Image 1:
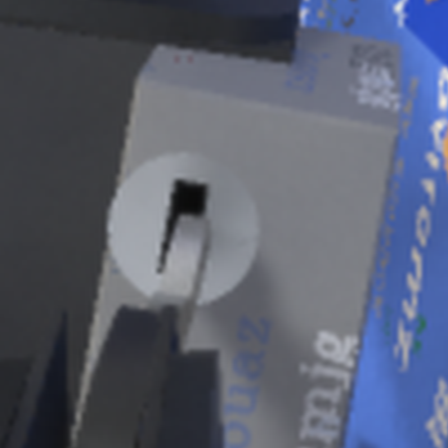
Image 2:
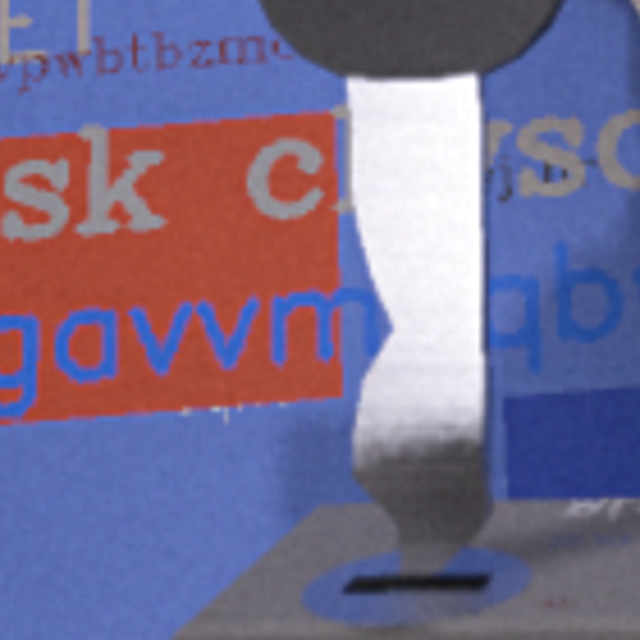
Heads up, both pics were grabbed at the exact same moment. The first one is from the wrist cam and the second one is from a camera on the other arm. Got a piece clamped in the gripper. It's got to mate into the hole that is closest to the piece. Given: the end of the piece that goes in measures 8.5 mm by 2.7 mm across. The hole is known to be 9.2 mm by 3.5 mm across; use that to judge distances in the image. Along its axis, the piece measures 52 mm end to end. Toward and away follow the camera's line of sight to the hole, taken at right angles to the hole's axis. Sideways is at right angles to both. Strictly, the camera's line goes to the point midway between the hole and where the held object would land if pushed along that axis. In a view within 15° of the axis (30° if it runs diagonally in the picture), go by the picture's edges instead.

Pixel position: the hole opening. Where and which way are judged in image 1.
(183, 228)

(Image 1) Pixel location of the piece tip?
(197, 235)

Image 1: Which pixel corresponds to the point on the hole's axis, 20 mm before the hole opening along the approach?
(148, 320)

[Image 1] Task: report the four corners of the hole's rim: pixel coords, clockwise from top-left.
(174, 177), (209, 184), (192, 280), (157, 273)

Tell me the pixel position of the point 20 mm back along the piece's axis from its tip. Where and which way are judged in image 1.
(163, 332)

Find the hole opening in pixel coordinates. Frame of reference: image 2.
(418, 584)

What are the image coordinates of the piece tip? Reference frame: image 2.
(425, 565)

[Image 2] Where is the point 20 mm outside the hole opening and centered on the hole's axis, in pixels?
(407, 274)

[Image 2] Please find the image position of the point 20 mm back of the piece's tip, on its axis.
(419, 260)

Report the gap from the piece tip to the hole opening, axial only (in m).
0.0007

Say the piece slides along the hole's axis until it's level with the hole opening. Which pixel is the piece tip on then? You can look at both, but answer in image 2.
(425, 576)

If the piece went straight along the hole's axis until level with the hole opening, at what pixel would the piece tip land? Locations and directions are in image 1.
(198, 232)

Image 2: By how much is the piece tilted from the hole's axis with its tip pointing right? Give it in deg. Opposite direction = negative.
-1

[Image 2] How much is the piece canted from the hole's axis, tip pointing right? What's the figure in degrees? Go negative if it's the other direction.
-1

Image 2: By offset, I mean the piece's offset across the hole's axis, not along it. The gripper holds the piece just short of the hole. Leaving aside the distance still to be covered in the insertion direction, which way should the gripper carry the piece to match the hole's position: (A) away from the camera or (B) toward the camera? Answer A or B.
B

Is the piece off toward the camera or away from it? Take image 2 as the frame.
away
